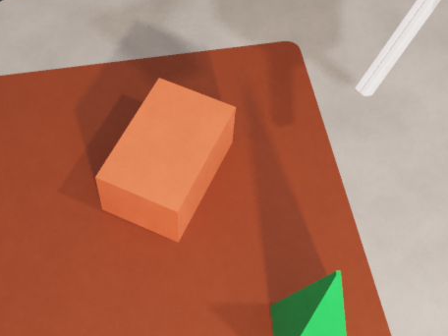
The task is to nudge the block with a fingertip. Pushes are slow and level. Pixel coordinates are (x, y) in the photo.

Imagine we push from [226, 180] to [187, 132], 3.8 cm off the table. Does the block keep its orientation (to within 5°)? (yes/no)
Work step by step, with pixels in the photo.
In the photo, it goes mostly up.
The center of mass is at [168, 158]. Projected to the push's height, it's at [168, 147].
The push's line passes right of the center of mass.
Pushing up, right of the center of mass, turns it counterclockwise.
Answer: no
